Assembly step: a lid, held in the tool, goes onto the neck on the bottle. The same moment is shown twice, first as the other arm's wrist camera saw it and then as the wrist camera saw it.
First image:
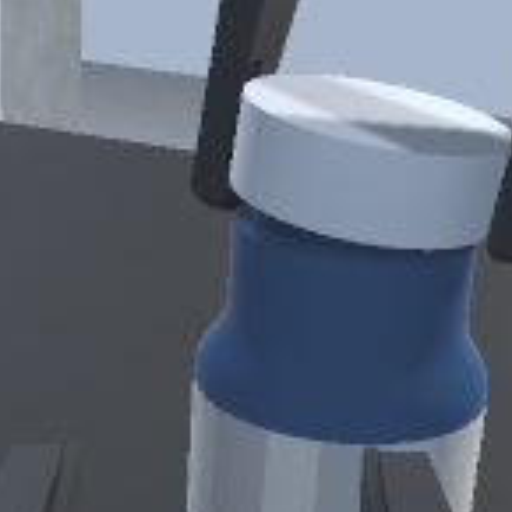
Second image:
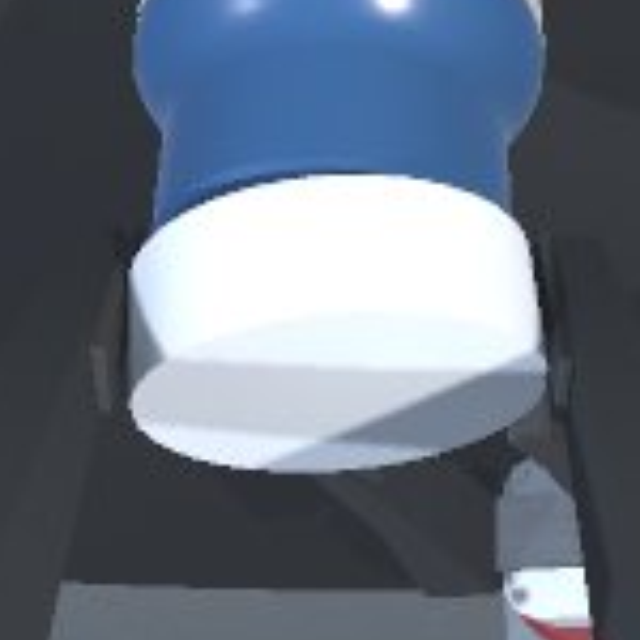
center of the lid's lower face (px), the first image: (361, 200)
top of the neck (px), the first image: (355, 221)
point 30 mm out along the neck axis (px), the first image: (369, 74)
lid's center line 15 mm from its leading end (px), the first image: (375, 129)
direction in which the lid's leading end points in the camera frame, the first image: [-0.16, 0.89, 0.43]
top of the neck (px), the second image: (330, 261)
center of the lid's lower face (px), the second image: (330, 278)
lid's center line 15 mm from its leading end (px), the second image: (338, 377)
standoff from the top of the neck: 4 mm
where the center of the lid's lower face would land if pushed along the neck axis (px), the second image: (331, 253)
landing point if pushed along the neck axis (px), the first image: (359, 218)

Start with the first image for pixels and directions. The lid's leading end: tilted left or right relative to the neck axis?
left

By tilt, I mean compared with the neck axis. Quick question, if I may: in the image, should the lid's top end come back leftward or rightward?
It should come back 6° leftward.

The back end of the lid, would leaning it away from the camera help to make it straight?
Yes

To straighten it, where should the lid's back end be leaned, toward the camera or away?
It should be leaned away from the camera.

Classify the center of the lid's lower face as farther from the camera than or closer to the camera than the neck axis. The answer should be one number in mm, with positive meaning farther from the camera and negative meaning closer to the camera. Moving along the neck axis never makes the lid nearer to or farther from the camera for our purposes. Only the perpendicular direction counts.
2

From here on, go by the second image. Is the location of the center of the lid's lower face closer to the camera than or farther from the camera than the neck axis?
closer
